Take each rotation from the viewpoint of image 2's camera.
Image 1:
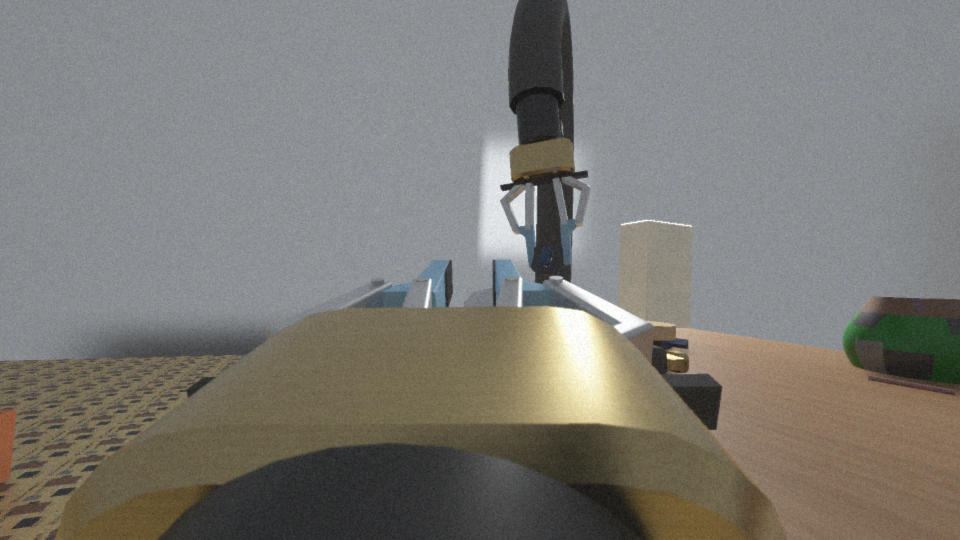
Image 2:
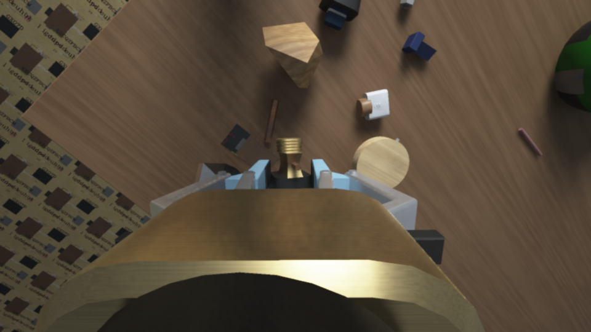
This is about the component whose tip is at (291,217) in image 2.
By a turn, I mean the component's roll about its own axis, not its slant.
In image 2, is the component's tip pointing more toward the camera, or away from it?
away
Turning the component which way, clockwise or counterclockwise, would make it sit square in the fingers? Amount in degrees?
clockwise, 17°
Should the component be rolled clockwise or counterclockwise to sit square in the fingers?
clockwise
